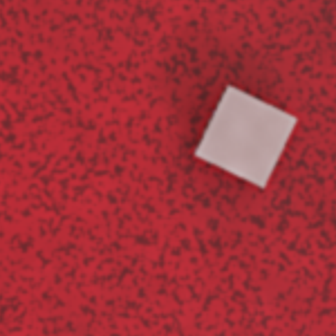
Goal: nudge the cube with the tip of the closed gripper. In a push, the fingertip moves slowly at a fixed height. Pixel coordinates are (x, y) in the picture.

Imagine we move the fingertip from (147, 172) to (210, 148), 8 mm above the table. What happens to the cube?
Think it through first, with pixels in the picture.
In the picture, it goes mostly right.
The center of mass is at (243, 136).
The push's line passes through the center of mass.
Pushing right, through the center of mass, slides it with almost no turn.
Answer: It slides along with almost no turn.
